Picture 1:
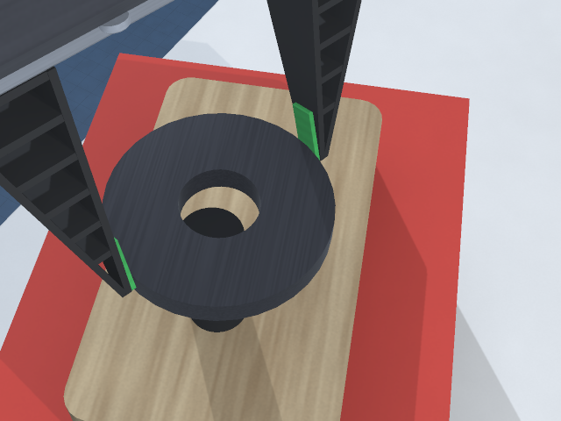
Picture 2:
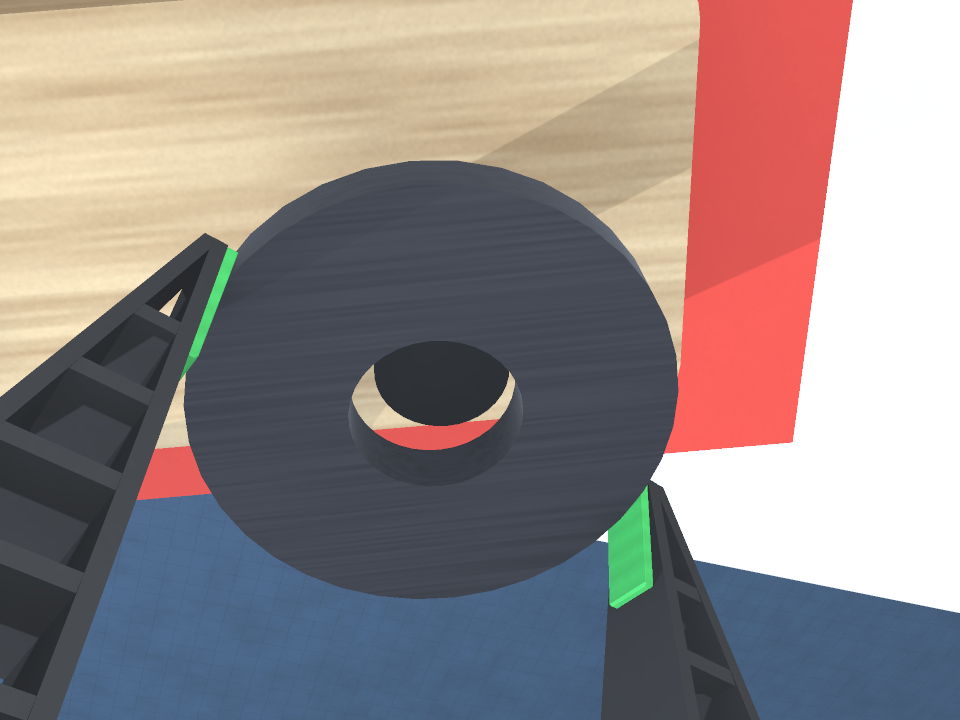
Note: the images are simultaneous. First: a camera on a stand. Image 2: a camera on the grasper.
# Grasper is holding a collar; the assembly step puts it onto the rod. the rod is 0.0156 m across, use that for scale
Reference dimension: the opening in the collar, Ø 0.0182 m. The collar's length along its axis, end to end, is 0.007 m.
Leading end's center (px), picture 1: (220, 219)
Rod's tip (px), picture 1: (210, 234)
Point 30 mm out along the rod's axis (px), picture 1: (202, 151)
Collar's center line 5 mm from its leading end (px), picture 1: (219, 207)
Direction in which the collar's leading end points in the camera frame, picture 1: [-0.04, 0.55, 0.83]
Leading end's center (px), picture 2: (432, 382)
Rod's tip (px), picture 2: (442, 371)
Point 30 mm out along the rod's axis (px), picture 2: (453, 555)
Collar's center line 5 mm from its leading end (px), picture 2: (435, 407)
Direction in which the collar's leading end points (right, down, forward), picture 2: [-0.09, -0.51, 0.85]
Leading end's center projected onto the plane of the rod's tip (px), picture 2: (431, 356)
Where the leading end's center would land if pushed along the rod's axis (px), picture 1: (221, 232)
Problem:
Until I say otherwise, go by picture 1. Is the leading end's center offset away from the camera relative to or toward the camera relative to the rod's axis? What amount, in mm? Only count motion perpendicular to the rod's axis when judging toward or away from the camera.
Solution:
0 mm
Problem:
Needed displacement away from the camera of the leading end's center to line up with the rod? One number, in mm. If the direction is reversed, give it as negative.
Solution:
0
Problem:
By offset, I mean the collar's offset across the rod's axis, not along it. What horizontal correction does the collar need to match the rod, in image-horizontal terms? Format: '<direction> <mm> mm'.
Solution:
left 2 mm
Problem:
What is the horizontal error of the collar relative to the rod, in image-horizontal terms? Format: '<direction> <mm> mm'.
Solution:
right 2 mm
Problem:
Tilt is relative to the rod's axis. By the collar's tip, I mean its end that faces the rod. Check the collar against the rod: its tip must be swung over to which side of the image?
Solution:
Right
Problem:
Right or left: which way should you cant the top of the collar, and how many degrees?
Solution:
Left, 2 degrees
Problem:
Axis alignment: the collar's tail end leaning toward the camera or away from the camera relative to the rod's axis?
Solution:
Toward
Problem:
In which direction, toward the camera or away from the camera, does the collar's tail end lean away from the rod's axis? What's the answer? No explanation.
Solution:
Toward
